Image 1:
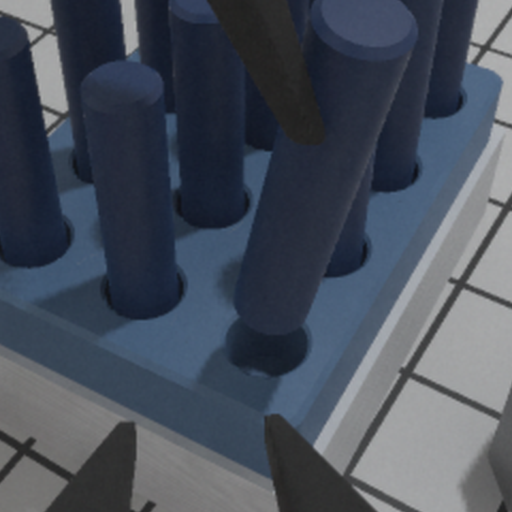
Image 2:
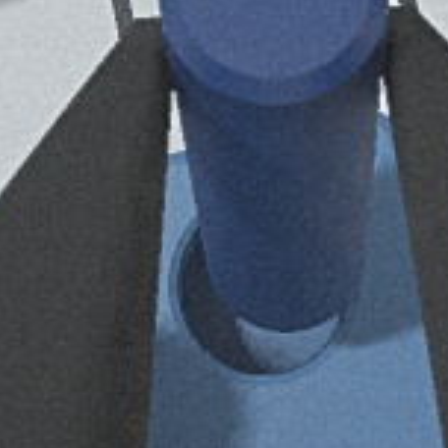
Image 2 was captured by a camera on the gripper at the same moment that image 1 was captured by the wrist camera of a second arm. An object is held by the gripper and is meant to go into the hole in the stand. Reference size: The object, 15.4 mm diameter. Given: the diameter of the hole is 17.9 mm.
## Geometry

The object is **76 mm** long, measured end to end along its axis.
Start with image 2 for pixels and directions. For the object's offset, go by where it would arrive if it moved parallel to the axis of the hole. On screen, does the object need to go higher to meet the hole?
No
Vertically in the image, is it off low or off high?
High
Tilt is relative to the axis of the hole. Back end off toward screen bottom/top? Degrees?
Toward screen top, 10.8°
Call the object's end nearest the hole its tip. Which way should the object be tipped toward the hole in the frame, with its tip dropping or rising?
rising
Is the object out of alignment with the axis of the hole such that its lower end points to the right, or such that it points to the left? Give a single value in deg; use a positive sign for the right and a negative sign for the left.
1.5
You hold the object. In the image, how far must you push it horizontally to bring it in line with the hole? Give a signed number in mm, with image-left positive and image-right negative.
+2.0 mm
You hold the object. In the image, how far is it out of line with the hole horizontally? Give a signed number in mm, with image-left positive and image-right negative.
-2.0 mm
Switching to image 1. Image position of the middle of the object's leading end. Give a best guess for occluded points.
(270, 305)
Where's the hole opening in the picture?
(266, 340)
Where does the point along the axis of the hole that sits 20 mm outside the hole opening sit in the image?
(268, 279)
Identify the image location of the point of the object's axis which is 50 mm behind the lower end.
(325, 138)
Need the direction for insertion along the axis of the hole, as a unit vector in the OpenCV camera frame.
[0.04, 0.68, 0.73]
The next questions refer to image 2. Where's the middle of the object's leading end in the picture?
(285, 252)
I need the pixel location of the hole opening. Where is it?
(263, 284)
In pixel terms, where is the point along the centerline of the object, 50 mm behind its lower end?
(278, 99)
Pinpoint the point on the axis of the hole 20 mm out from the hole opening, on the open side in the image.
(265, 279)
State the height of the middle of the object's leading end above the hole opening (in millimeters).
15.8 mm
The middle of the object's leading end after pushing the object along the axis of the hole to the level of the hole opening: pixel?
(283, 258)
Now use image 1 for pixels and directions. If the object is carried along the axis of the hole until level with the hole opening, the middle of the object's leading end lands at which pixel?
(268, 352)
